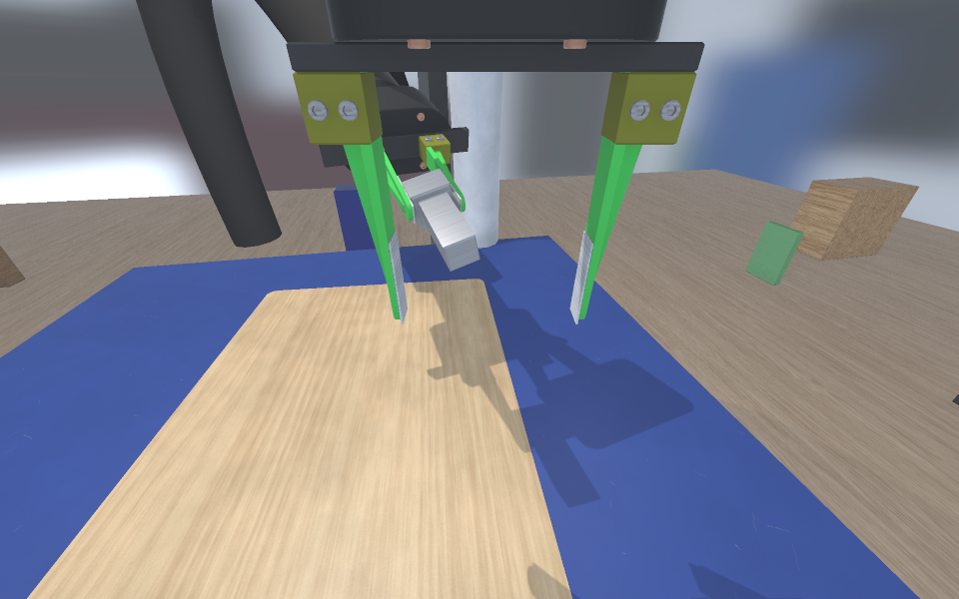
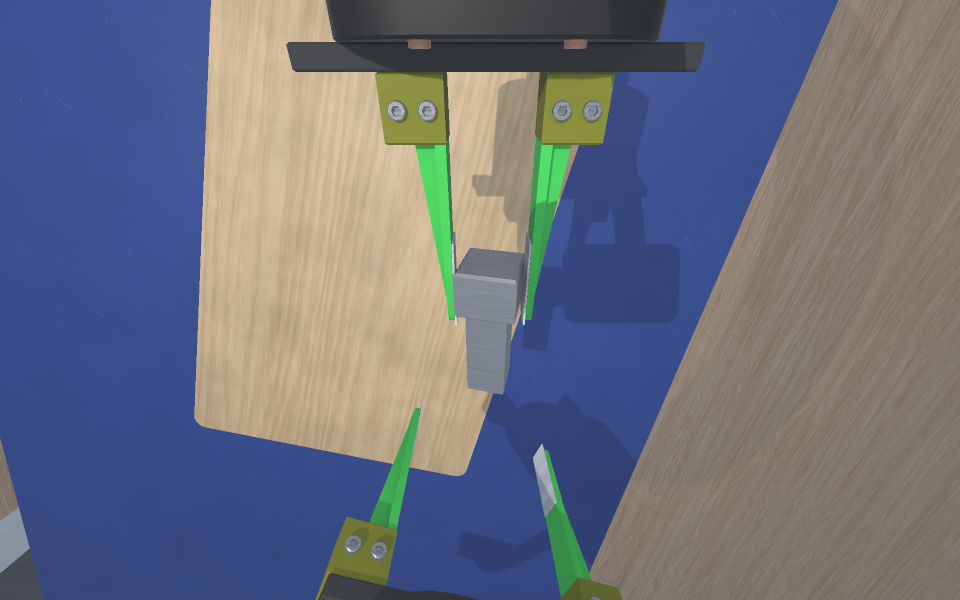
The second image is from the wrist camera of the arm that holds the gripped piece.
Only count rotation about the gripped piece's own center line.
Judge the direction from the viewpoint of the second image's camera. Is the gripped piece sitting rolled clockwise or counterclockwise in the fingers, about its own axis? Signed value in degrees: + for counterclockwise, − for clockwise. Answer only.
-13

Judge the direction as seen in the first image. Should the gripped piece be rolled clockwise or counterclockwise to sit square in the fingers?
Clockwise

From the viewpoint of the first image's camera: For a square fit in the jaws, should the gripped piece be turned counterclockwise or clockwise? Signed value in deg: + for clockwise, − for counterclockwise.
13
